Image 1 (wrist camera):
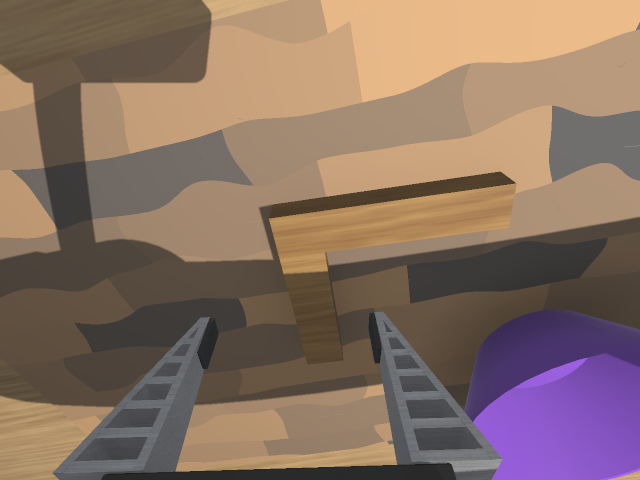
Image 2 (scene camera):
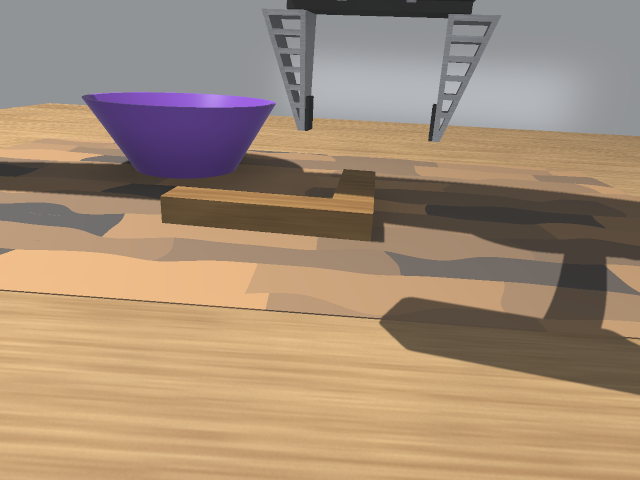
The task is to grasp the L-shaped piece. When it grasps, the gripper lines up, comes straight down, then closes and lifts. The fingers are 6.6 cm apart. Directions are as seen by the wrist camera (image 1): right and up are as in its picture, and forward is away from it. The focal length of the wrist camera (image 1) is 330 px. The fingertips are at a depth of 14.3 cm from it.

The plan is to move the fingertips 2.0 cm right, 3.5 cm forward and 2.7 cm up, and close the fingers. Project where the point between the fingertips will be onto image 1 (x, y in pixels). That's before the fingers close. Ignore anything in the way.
(335, 256)

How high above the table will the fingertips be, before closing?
0.7 cm

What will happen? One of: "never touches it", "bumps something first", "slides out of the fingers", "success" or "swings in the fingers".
success
